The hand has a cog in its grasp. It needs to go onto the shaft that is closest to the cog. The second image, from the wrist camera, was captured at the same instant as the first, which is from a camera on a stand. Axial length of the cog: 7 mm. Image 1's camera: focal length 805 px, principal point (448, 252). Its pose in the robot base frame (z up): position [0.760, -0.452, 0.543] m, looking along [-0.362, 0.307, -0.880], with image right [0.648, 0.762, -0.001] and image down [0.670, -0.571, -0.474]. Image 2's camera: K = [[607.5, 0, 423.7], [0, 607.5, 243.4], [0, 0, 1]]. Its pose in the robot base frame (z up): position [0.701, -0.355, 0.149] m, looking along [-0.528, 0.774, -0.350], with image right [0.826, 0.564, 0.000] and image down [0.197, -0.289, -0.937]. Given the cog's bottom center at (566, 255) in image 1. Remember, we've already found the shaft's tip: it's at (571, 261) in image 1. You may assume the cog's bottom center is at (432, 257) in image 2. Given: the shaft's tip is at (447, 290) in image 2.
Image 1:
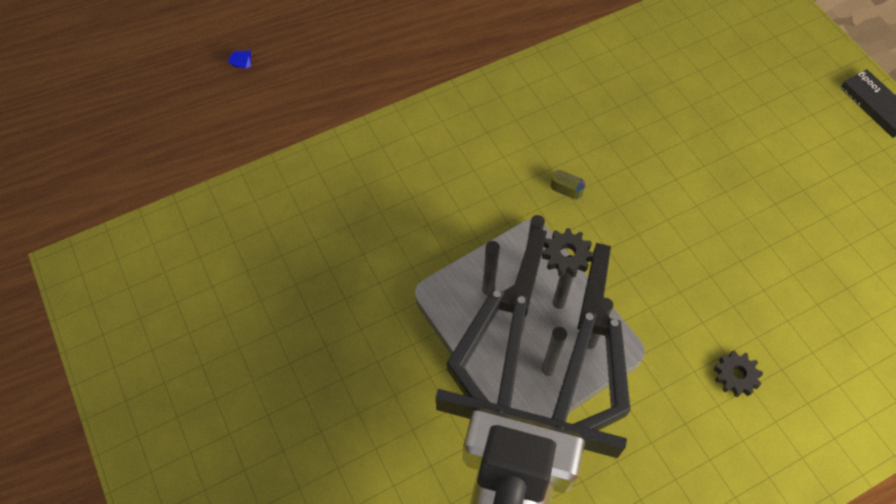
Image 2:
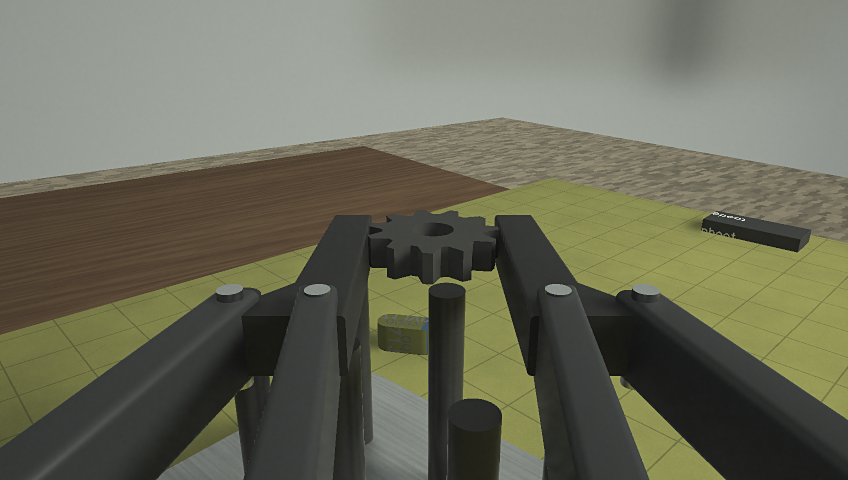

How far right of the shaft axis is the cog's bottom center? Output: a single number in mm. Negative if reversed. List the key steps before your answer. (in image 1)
Bottom at (566, 255), shaft at (571, 261)
Gap along the axis ≈ 9.6 mm
Pushed straight on, it lands at (564, 262)
Its miss has a component of 5.6 px left
Scale that way ≈ 1.57 px/mm
Offset = 5.6 / 1.57 = 3.6 mm
Answer: -3.6
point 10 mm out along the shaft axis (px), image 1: (573, 254)
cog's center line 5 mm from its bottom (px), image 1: (567, 251)
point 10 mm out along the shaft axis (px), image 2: (447, 253)
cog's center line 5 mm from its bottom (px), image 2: (433, 238)
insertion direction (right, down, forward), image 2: [0.00, 0.94, 0.35]
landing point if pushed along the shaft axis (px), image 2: (432, 293)
